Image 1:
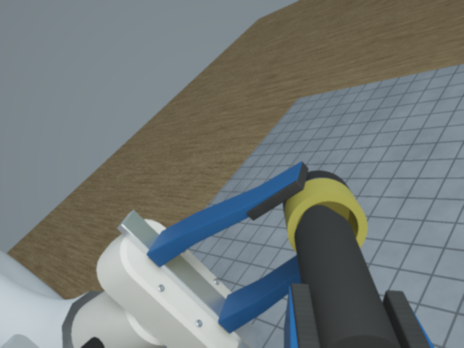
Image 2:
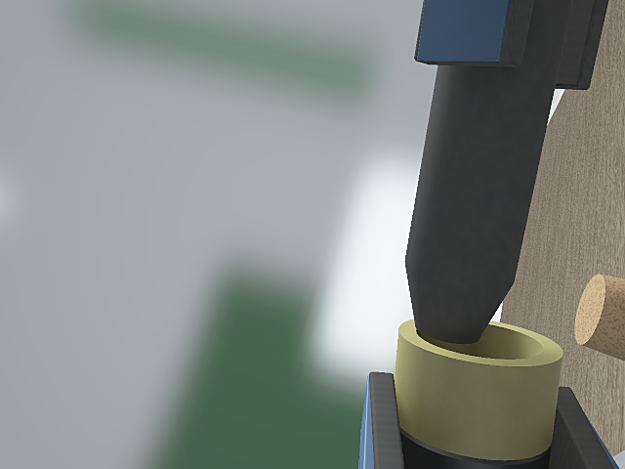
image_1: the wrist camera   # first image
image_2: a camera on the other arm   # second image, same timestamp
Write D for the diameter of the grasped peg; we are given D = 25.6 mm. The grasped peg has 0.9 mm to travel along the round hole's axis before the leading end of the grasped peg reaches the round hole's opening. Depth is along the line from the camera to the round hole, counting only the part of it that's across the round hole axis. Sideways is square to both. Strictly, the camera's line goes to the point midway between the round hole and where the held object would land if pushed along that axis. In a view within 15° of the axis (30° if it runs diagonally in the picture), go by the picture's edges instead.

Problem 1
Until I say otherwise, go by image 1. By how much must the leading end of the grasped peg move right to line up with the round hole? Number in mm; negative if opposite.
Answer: 2.1
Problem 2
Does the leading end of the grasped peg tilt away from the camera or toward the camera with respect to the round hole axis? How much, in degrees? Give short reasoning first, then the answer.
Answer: If it were straight, the grasped peg would be seen about 26° from end-on
It's seen about 31° from end-on
Its tail end leans 31 - 26 = 5° away from the camera, so its leading end points toward the camera
Final answer: toward, 5°
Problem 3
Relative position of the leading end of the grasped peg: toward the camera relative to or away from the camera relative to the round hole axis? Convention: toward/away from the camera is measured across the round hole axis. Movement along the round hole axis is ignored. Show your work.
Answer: Image 1: leading end at [318, 219], round hole at [327, 229]
Image 2: leading end at [446, 331], round hole at [477, 337]
Let g be the gap along the axis, d the offset away from image 1's camera, and s the offset to the right in image 1
s ≈ -2.1 mm
In image 1 it looks -6.0 mm out along the axis: 0.46 g + 0.89 d + 0.01 s = -6.0
In image 2 it looks 0.4 mm out along the axis: 0.96 g - 0.02 d + 0.27 s = 0.4
Solving: g = 0.9 mm, d = -7.2 mm
Final answer: toward
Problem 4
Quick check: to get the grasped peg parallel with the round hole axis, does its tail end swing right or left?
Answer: right
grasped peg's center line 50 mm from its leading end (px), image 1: [337, 287]
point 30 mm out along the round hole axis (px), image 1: [339, 261]
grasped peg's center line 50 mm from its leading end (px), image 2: [486, 123]
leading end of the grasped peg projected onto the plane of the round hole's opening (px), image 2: [446, 334]
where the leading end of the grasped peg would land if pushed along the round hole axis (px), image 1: [318, 218]
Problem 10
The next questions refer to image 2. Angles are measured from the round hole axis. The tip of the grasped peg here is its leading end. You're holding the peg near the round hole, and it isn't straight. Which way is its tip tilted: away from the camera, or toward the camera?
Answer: away
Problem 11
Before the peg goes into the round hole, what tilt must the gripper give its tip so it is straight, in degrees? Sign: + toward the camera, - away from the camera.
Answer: +3°
